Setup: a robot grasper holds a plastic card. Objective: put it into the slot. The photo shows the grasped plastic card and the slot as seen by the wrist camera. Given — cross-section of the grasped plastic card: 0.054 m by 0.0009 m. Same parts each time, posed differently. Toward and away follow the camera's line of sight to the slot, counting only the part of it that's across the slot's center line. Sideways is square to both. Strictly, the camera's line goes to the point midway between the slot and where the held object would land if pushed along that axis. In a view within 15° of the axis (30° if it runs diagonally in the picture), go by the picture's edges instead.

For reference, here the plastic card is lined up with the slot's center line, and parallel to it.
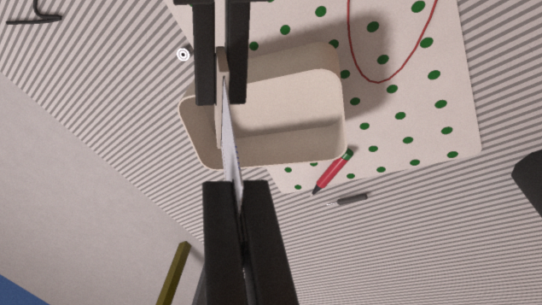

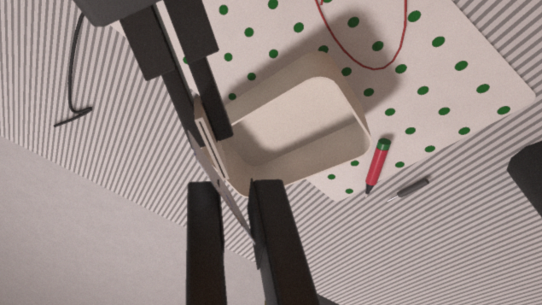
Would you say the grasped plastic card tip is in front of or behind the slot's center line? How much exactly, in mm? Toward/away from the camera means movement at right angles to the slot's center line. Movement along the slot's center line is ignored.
2.5 mm in front
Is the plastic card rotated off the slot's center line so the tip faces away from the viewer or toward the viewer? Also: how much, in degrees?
21° away
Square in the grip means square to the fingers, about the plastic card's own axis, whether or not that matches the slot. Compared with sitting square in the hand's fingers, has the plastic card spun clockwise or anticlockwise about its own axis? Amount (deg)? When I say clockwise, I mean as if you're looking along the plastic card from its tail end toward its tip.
32° anticlockwise
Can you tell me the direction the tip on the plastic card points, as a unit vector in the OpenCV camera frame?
[-0.06, -0.23, 0.97]

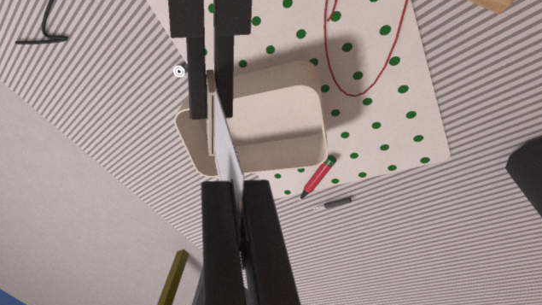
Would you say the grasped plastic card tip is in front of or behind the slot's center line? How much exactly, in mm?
18.6 mm in front
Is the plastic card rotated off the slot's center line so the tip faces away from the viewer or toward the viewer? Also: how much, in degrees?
5° away
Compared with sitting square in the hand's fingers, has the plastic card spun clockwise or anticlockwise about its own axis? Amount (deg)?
0°
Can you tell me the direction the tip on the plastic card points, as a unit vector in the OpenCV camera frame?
[-0.06, -0.57, 0.82]

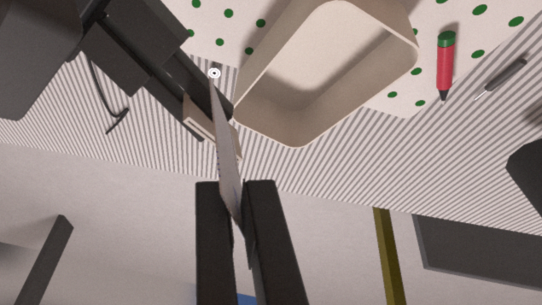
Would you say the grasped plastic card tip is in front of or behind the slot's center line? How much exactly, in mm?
33.3 mm in front
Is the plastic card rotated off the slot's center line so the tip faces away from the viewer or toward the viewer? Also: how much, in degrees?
3° toward
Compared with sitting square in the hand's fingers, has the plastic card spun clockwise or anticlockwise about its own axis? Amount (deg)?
18° anticlockwise
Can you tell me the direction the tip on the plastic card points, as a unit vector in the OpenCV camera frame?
[-0.02, -0.72, 0.69]

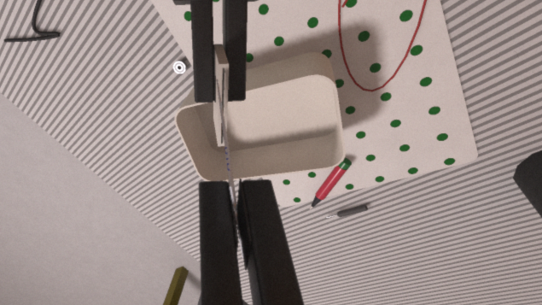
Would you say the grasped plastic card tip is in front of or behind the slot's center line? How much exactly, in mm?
3.7 mm behind
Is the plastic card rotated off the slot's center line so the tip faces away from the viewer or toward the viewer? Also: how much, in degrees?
4° toward
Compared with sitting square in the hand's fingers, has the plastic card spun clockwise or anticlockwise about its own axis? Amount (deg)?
9° anticlockwise
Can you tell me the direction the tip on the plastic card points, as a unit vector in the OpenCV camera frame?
[0.00, -0.67, 0.74]

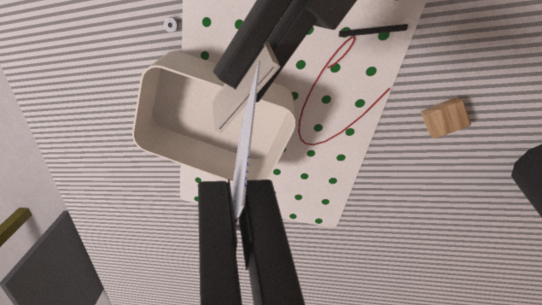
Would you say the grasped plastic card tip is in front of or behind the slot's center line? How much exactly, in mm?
7.5 mm in front
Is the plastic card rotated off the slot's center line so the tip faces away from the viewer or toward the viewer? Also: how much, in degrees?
10° toward
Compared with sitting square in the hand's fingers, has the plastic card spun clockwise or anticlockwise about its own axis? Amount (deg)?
5° clockwise
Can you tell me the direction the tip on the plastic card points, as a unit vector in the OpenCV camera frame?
[0.19, -0.82, 0.54]

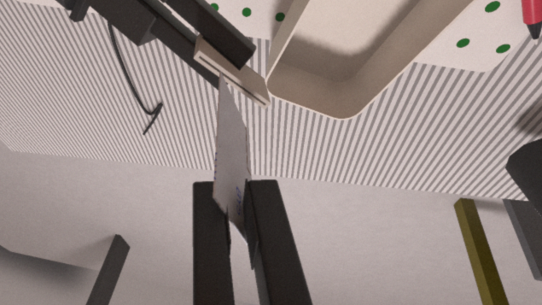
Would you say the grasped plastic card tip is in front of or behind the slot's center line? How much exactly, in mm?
11.0 mm behind
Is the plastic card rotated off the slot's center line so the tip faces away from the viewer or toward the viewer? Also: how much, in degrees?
9° toward
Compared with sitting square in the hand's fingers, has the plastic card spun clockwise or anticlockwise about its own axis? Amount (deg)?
23° anticlockwise
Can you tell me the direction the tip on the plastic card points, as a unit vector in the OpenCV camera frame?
[0.09, -0.76, 0.65]

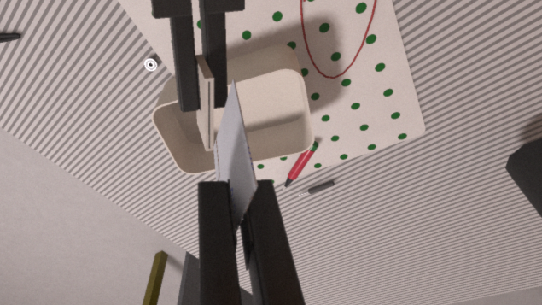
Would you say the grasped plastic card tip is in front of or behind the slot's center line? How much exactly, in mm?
5.2 mm in front
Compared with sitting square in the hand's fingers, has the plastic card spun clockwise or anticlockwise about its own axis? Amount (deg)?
12° clockwise
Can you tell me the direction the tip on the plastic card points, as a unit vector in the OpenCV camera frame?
[0.00, -0.67, 0.74]
